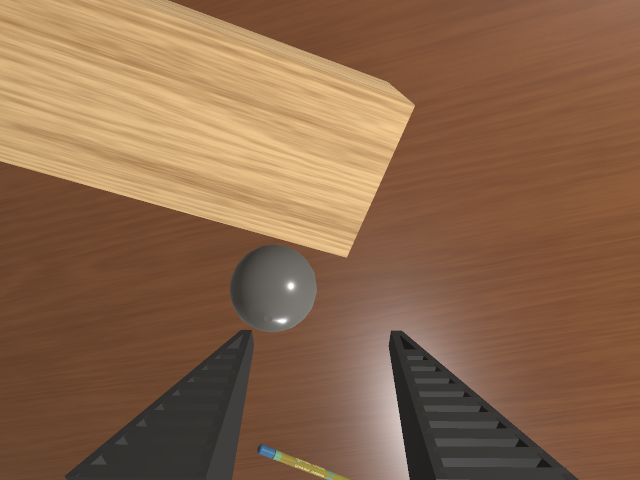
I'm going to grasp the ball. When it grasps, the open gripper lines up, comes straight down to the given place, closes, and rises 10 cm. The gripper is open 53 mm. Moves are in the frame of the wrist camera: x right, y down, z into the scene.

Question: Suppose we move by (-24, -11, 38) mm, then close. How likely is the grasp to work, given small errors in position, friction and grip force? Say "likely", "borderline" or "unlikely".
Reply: borderline

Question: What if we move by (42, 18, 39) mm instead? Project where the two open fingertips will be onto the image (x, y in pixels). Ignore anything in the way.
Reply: (352, 351) and (458, 352)

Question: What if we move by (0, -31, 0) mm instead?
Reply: (253, 257) and (389, 258)
